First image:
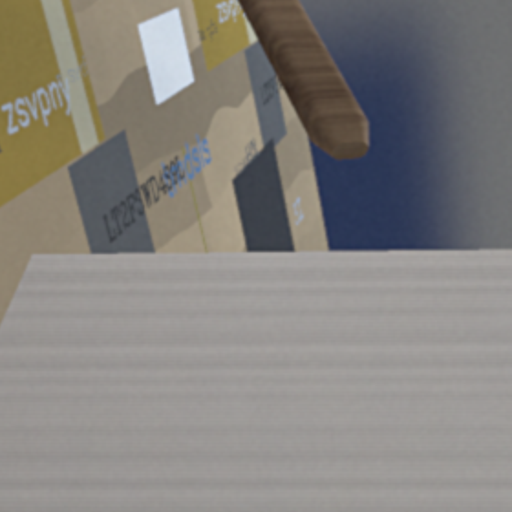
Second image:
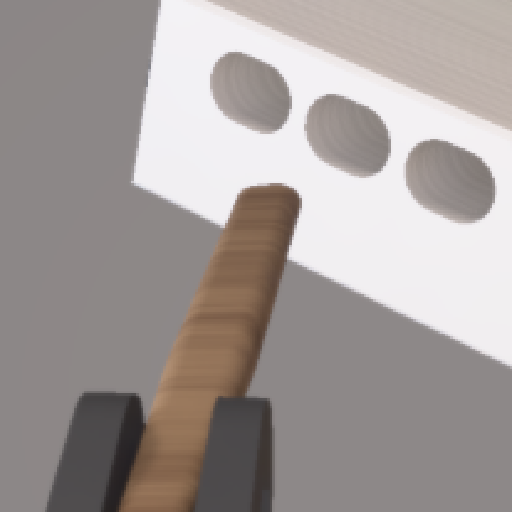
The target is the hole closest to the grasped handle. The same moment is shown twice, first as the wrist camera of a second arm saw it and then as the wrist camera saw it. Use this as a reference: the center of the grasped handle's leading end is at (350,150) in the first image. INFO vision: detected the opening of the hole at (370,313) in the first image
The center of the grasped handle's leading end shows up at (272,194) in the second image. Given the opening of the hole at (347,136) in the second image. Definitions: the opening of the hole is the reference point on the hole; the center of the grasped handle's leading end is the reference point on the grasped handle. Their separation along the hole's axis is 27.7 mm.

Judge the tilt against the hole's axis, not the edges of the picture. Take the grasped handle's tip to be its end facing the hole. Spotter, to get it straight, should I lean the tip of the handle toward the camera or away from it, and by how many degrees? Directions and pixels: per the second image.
Toward the camera, 25°
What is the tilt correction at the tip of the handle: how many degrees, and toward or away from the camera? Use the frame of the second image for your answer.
25° toward the camera
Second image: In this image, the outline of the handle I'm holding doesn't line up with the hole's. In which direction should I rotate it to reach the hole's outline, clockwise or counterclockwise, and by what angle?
Clockwise, 17°.
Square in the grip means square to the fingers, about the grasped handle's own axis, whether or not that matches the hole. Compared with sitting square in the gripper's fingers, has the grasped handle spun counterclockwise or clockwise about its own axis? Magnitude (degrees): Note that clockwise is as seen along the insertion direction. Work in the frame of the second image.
counterclockwise, 3 degrees
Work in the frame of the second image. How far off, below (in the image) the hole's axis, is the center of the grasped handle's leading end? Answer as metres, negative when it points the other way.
+0.0027
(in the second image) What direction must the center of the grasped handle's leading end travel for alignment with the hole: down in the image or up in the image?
up
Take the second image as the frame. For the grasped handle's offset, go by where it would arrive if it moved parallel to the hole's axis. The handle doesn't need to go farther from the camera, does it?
Yes, it does.
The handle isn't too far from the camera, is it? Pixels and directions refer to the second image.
No, it isn't.
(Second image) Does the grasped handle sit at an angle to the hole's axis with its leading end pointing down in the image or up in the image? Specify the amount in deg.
up, 11 degrees
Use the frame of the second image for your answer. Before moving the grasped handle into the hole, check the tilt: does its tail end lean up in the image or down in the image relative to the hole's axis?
down
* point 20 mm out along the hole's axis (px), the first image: (387,196)
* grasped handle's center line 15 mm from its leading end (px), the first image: (309,77)
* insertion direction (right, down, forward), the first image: [-0.03, 0.73, -0.68]
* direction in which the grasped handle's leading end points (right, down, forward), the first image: [0.42, 0.74, -0.52]
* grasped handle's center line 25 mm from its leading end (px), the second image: (249,257)
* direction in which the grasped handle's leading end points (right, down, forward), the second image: [0.05, -0.40, 0.92]
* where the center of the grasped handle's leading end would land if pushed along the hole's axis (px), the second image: (380,142)
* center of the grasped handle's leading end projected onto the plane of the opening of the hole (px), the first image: (321,305)
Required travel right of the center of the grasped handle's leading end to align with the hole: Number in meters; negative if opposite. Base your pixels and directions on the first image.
+0.0054
